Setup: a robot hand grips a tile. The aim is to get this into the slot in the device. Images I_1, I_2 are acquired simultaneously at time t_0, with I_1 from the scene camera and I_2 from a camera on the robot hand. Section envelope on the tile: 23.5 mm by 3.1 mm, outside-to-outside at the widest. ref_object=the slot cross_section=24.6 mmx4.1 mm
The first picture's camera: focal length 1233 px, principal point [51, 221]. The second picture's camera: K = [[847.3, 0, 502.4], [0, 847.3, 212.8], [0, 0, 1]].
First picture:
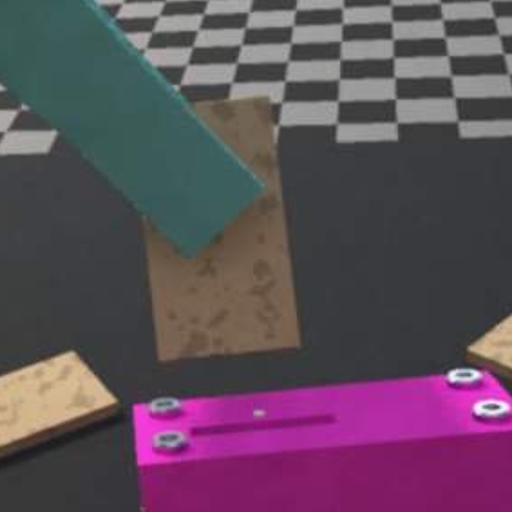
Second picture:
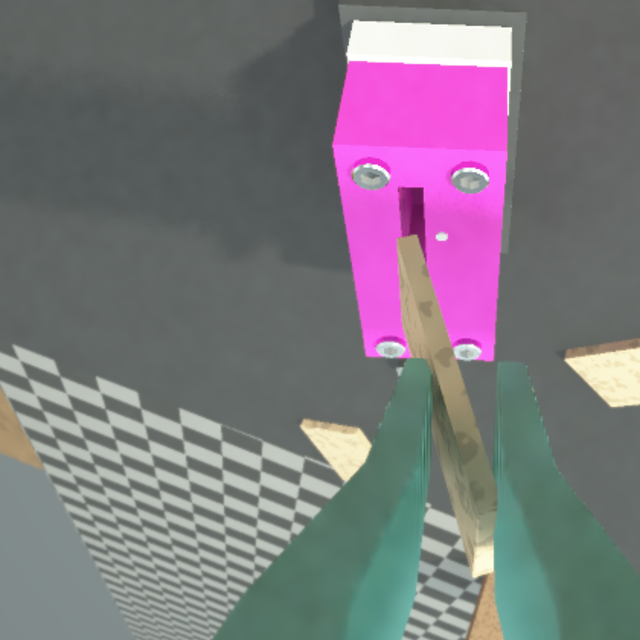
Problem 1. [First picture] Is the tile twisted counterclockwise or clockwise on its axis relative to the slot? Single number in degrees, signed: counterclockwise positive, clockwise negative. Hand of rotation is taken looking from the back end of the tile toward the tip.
-1

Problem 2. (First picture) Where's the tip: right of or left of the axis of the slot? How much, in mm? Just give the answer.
4.5 mm left

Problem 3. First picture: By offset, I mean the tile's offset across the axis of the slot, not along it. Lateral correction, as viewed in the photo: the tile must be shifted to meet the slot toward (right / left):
Right

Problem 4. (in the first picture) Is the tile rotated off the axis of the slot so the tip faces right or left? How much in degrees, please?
2 degrees right

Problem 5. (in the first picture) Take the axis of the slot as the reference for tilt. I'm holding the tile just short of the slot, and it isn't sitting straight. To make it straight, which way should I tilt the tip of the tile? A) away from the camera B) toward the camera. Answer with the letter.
A

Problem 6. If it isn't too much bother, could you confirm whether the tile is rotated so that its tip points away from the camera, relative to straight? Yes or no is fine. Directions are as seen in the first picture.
No

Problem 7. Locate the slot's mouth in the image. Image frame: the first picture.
[262, 425]

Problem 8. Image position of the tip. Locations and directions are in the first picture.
[228, 354]

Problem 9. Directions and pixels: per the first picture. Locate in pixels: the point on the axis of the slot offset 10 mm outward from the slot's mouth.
[257, 369]

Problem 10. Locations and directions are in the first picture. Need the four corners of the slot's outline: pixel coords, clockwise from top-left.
[189, 427], [333, 413], [337, 423], [190, 437]

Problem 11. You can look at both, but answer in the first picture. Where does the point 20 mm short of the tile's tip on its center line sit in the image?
[215, 236]

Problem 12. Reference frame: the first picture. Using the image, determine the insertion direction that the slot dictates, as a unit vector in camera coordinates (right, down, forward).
[0.12, 0.97, 0.21]

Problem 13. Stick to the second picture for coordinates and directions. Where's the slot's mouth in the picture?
[413, 234]

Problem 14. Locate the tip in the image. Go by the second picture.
[408, 281]

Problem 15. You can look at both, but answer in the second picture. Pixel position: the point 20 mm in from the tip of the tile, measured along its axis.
[441, 391]

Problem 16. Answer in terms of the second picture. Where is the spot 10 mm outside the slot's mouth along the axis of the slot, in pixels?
[408, 282]

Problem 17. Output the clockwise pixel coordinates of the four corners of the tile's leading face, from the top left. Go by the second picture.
[396, 237], [416, 233], [419, 320], [401, 324]

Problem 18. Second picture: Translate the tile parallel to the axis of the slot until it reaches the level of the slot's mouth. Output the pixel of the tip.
[415, 218]

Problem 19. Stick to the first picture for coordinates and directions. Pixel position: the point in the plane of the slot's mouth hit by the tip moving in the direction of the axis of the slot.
[235, 426]

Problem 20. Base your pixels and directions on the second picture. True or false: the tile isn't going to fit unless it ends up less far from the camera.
False
